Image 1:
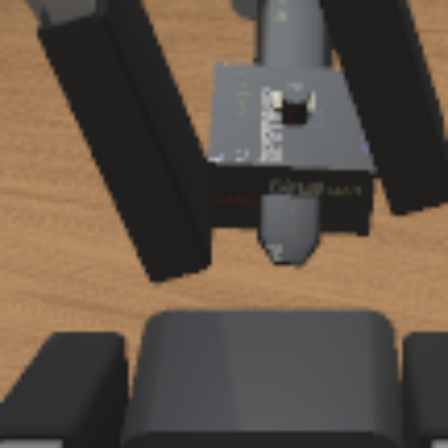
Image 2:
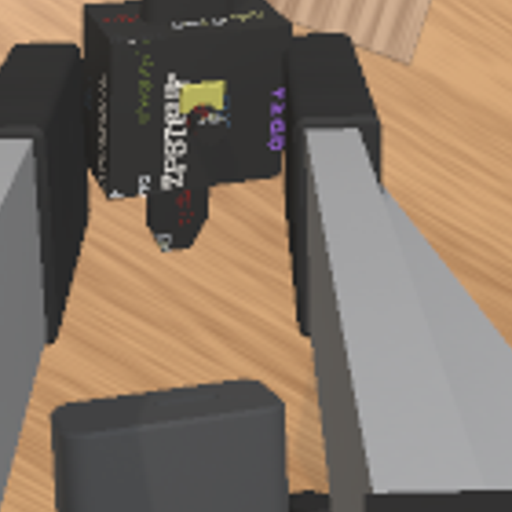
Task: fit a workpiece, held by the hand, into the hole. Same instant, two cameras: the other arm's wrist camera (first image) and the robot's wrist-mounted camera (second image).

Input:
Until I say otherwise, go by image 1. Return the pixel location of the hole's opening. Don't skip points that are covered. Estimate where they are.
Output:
(295, 365)
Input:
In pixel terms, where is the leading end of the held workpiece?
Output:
(288, 264)
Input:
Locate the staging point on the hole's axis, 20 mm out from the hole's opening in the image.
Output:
(298, 279)
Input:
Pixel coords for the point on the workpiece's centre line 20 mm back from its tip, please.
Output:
(291, 147)
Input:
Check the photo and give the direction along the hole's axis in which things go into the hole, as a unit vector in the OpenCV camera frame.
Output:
[0.00, 0.50, -0.87]
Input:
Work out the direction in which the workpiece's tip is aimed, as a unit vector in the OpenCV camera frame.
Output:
[0.00, 0.75, -0.66]
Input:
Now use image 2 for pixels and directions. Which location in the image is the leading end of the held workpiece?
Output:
(176, 248)
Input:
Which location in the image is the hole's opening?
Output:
(187, 399)
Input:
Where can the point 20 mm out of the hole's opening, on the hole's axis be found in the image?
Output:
(178, 231)
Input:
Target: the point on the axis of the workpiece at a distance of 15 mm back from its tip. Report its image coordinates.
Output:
(181, 131)
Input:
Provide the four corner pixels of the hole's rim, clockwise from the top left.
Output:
(153, 401), (216, 393), (221, 397), (157, 406)
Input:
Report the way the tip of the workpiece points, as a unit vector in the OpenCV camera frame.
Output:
[-0.05, 0.90, 0.43]
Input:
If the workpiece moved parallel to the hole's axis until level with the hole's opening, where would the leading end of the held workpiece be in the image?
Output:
(184, 407)
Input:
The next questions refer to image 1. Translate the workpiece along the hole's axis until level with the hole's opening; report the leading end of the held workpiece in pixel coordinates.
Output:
(284, 343)
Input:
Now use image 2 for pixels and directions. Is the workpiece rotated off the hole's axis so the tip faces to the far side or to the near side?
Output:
Far side
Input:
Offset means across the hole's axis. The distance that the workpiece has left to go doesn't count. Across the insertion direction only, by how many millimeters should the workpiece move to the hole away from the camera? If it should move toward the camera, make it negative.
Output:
+2.8 mm
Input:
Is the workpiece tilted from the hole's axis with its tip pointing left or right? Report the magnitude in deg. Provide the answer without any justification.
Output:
Left, 5°
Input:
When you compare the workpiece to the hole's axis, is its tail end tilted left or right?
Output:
Right
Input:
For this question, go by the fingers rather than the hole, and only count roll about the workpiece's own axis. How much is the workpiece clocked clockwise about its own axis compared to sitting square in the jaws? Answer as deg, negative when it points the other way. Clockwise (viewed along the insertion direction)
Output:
-21
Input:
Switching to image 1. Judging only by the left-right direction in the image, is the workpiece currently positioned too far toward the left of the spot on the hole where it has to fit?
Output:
Yes
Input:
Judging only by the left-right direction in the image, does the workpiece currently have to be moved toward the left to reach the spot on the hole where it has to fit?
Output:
No
